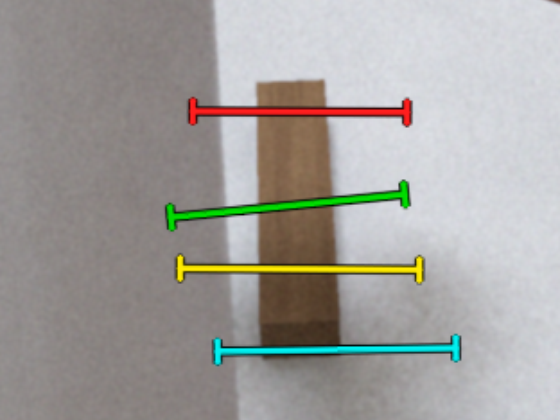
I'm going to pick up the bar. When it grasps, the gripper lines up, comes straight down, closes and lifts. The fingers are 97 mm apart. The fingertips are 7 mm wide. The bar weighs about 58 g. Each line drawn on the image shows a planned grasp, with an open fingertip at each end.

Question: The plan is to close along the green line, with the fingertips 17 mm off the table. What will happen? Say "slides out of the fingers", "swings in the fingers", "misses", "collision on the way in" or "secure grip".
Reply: secure grip
